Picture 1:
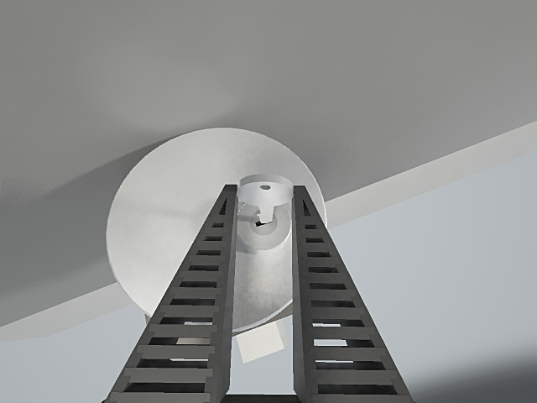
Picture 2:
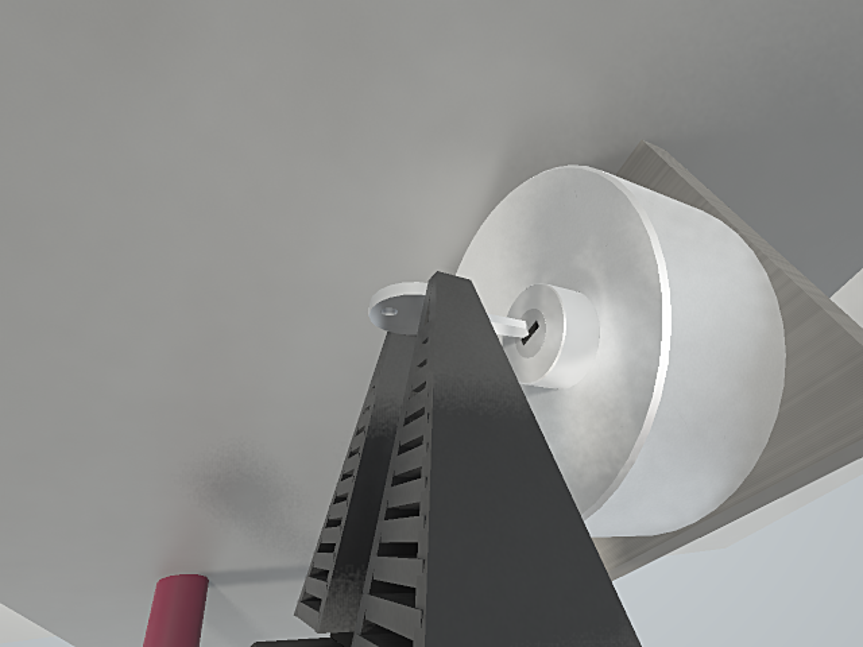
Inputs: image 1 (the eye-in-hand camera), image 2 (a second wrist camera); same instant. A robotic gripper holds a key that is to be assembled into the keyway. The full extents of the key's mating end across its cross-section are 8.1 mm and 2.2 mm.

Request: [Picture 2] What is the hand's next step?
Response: Roll the key 20 deg counterclockwise, as seen from its back end. Then slide it straight in.
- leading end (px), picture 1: (263, 221)
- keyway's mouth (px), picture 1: (263, 222)
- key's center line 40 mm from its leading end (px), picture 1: (265, 184)
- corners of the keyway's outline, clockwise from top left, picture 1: (255, 222), (270, 217), (272, 222), (256, 226)
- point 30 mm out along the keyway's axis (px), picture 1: (264, 197)
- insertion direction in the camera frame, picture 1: [-0.03, 0.40, 0.91]
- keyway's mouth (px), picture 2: (529, 333)
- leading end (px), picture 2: (525, 332)
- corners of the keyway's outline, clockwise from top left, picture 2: (536, 319), (539, 326), (523, 346), (520, 339)
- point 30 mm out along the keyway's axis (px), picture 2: (433, 314)
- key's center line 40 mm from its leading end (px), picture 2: (390, 306)
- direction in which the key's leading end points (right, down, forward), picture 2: [0.90, 0.16, 0.40]
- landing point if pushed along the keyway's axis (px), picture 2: (529, 333)
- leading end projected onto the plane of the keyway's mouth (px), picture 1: (263, 222)
